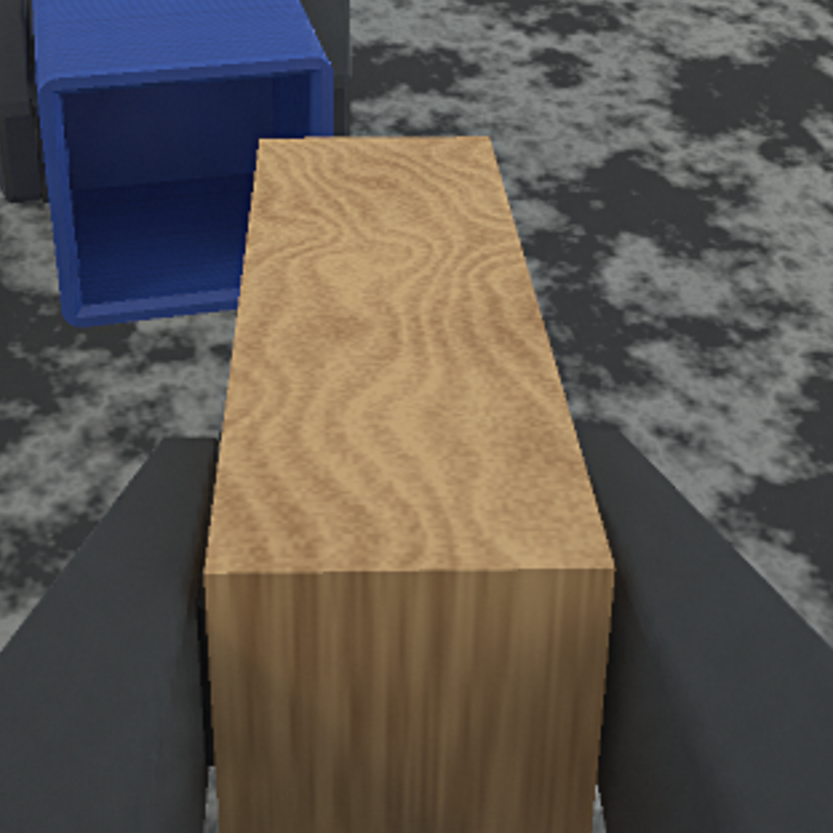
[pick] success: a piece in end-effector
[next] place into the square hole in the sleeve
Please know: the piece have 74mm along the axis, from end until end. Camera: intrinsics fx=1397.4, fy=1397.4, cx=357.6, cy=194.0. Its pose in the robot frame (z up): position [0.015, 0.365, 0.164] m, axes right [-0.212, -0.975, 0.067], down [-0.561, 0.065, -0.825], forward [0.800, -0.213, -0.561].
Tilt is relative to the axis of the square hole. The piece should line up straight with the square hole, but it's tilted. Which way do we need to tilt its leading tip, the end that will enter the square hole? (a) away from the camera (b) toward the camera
b
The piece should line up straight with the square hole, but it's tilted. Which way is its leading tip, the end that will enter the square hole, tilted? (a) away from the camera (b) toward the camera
a
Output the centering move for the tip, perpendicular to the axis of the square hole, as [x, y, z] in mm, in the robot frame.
[0.0, 18.7, -0.4]
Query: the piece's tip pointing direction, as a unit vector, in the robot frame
[0.96, -0.20, -0.19]
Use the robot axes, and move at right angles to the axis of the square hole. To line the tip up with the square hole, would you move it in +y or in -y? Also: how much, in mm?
+y, 18.7 mm
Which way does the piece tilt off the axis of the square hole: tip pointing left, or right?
Right
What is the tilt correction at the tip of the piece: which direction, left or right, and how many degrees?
Left, 9°
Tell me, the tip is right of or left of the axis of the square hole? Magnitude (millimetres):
Right, 18.0 mm
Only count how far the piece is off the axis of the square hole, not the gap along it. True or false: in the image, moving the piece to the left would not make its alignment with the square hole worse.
True
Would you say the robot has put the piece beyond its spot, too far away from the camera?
Yes
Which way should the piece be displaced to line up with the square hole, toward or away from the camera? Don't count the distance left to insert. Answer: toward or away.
toward
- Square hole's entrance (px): (194, 196)
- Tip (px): (374, 241)
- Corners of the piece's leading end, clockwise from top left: (259, 138), (489, 136), (481, 337), (266, 339)
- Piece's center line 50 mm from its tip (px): (392, 507)
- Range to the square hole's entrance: 16.7 cm
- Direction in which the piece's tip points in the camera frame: [-0.02, -0.40, 0.92]
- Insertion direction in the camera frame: [-0.22, -0.49, 0.84]
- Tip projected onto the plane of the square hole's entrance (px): (348, 183)
